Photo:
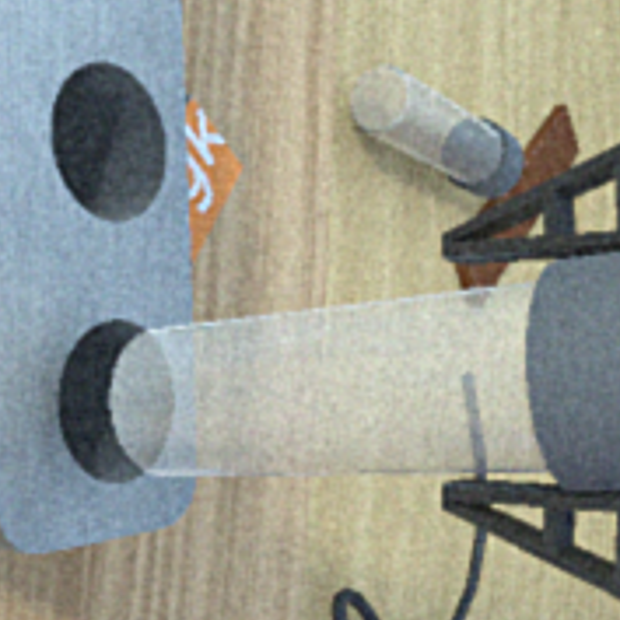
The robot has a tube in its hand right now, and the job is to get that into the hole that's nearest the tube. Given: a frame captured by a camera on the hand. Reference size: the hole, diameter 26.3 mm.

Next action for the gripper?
Tilt the tube's back end 4° down in the image, pivoting on its tip. Then slide it straight in.

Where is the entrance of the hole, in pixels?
[119, 401]

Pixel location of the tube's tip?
[158, 402]

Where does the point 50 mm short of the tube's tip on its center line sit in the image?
[450, 383]

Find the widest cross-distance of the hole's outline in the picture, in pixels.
165 px

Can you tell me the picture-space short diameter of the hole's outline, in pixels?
116 px

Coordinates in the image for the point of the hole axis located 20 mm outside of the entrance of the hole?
[216, 404]

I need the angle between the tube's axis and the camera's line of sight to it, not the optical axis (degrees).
47°

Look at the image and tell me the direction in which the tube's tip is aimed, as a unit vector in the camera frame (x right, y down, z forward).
[-0.70, 0.07, 0.71]

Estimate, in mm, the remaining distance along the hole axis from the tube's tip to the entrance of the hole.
9 mm

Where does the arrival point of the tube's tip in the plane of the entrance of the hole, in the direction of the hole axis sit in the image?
[119, 401]
